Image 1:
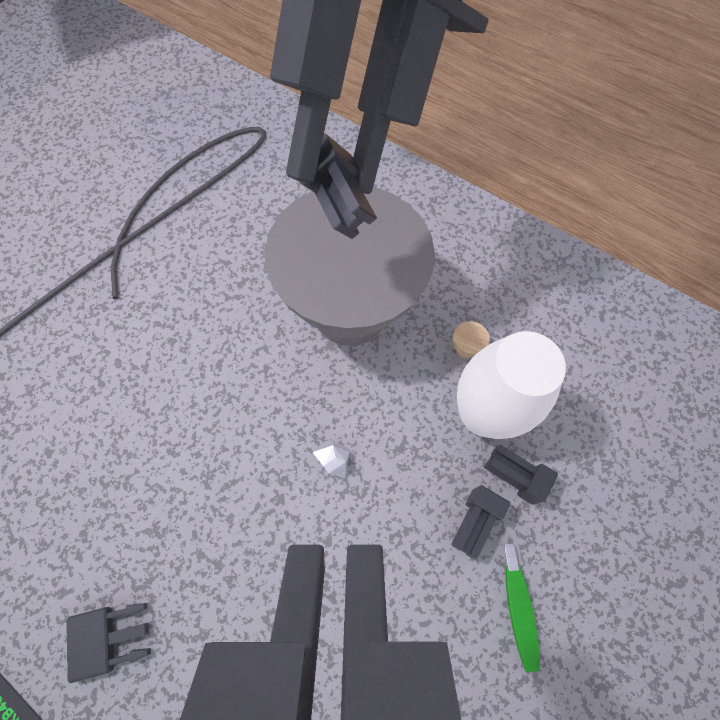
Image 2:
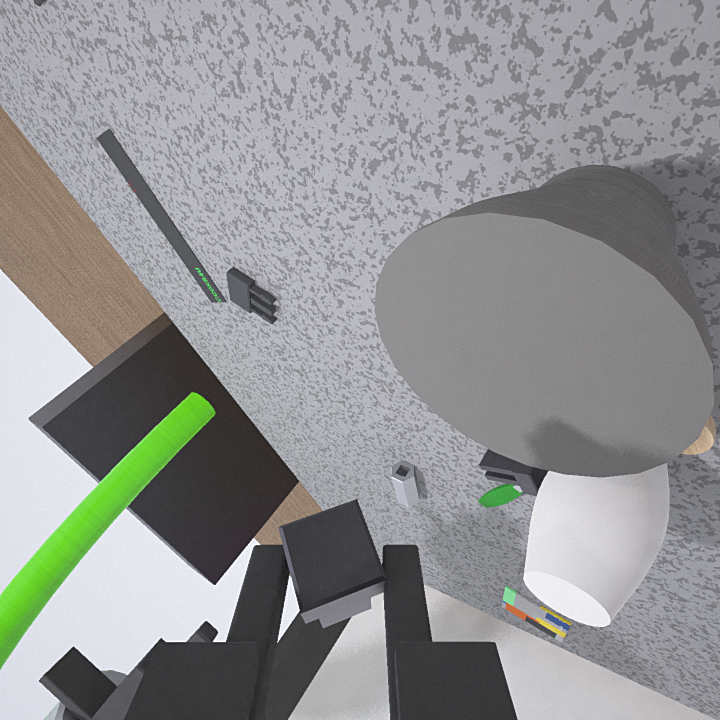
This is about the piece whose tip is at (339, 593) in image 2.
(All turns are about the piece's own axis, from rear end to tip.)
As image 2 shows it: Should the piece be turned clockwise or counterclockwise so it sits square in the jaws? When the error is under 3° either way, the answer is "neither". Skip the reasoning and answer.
Clockwise
